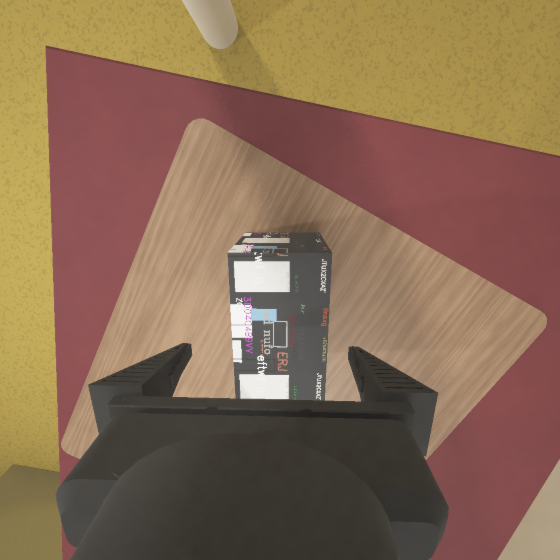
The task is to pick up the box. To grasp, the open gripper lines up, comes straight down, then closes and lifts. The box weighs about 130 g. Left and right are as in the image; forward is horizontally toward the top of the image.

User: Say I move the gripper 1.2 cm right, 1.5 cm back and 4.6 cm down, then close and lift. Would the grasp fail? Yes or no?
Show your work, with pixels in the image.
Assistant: Open fingertips: (230, 335) and (351, 337)
Their height above the table: 5.4 cm
Way in: clear.
The fingers overlap it by 2.2 cm from their tips.
Width at the pads: 6.0 cm
Once gripped, the pads press on it head-on.
Weight: about 130 g
Center of mass: (281, 314), 1.0 cm horizontally from the middle of where it's gripped
The pads can hold that.
Answer: No
